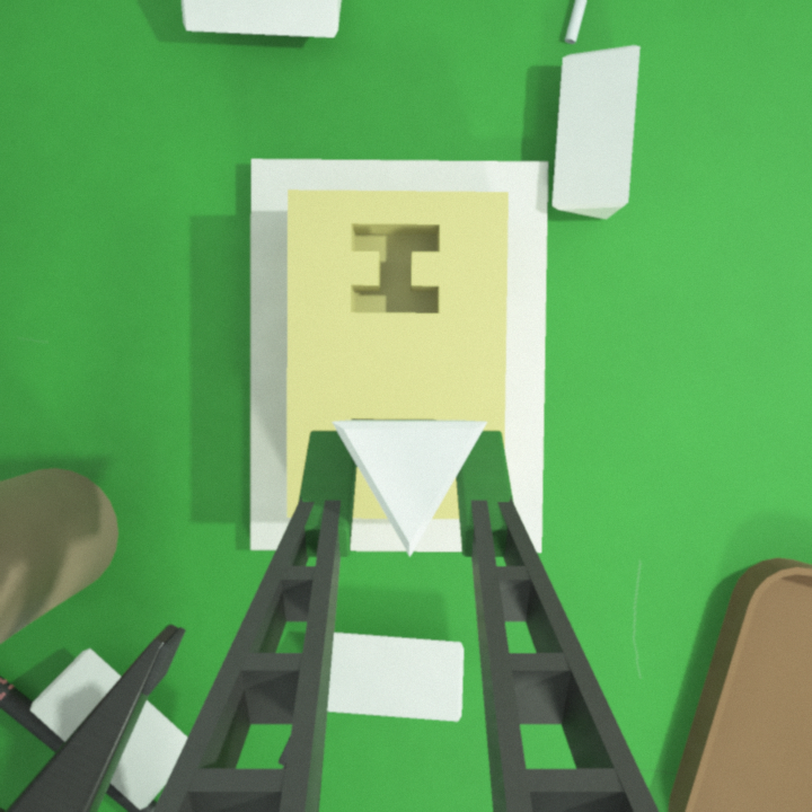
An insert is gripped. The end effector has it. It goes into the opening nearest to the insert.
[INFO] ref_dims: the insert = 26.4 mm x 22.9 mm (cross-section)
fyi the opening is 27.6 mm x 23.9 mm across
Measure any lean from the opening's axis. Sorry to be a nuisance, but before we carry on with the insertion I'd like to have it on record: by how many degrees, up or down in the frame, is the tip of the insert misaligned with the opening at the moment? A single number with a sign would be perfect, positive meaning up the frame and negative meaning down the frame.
-3.2°
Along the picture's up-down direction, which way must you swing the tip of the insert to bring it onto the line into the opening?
Upward
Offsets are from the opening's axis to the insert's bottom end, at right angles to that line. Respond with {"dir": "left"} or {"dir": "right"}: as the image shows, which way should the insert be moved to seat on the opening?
{"dir": "left"}
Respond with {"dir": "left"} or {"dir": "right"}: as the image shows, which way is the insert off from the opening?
{"dir": "right"}
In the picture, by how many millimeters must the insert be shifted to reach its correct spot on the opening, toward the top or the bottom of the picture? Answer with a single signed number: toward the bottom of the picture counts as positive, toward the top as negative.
+4 mm
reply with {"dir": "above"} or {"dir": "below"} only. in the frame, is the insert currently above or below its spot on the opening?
{"dir": "above"}
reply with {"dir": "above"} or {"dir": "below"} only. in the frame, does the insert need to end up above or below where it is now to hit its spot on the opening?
{"dir": "below"}
